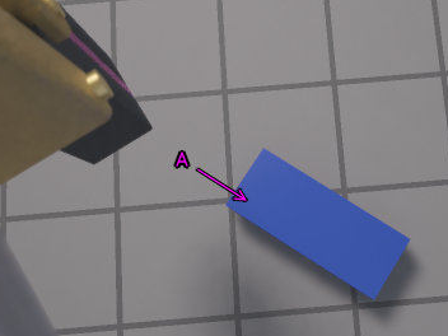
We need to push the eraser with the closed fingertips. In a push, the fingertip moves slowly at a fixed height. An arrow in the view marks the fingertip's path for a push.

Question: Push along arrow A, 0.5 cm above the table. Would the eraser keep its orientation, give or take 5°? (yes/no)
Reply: yes
